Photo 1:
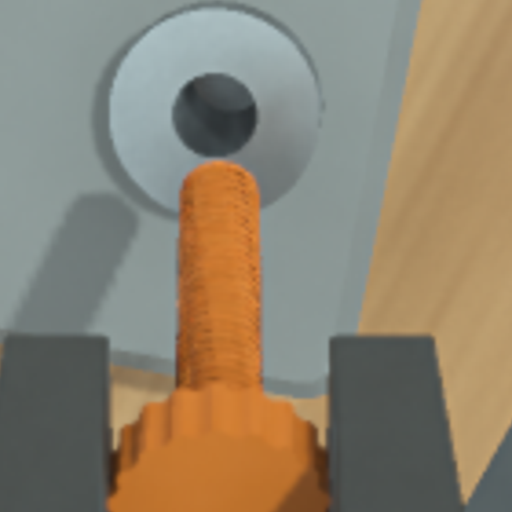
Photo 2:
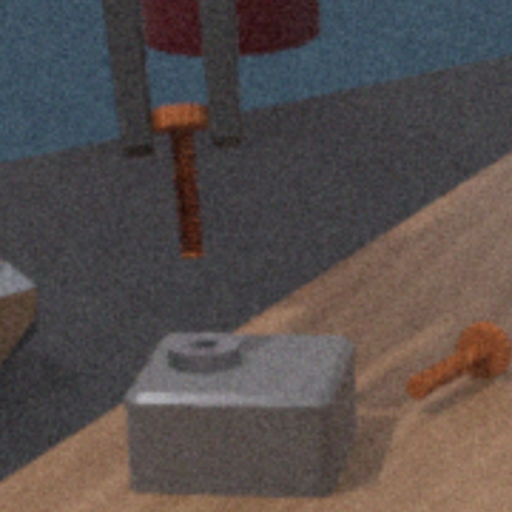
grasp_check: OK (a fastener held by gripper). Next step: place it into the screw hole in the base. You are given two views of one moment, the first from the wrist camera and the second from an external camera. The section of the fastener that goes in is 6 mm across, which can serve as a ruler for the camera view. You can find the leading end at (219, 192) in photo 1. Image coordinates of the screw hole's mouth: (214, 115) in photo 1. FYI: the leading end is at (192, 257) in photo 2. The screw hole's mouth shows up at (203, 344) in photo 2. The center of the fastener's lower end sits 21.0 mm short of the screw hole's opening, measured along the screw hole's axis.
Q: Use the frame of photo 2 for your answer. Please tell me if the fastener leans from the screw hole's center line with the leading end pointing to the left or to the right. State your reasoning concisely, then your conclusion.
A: Leading end at (192, 257)
30 mm back along its center line: (181, 132)
If it were straight, that would be at (187, 133)
The difference has a component of 5.9 px to the left
At about 4.26 px/mm, that's 5.9 / 4.26 = 1.4 mm
Its rear end leans asin(1.4 / 30) = 3° that way, so its leading end points to the right
So: Right
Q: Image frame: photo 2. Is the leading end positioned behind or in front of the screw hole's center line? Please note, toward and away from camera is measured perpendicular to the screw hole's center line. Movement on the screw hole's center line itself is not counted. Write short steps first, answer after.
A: Leading end at (192, 257), screw hole at (203, 344)
Gap along the axis ≈ 21.0 mm
Pushed straight in, it lands at (196, 342)
Its miss has a component of 2.6 px away from the viewer
Scale that way ≈ 1.32 px/mm
Offset = 2.6 / 1.32 = 2.0 mm
So: Behind
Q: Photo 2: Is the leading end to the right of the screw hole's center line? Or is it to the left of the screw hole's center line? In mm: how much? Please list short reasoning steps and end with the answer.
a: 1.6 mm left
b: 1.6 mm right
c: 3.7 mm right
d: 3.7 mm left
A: Leading end at (192, 257), screw hole at (203, 344)
Gap along the axis ≈ 21.0 mm
Pushed straight in, it lands at (196, 342)
Its miss has a component of 6.9 px to the left
Scale that way ≈ 4.22 px/mm
Offset = 6.9 / 4.22 = 1.6 mm
So: a
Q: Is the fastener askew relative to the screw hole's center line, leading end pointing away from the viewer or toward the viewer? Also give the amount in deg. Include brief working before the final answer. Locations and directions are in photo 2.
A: If it were straight, the fastener would be seen about 74° from end-on
It's seen about 97° from end-on
Its rear end leans 97 - 74 = 23° away from the viewer, so its leading end points toward the viewer
So: 23° toward
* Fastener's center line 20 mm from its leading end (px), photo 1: (219, 363)
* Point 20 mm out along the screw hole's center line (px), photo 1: (197, 163)
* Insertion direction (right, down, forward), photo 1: [0.06, -0.30, 0.95]
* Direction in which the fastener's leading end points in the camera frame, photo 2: [0.09, 0.98, -0.16]
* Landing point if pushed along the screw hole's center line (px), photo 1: (235, 139)
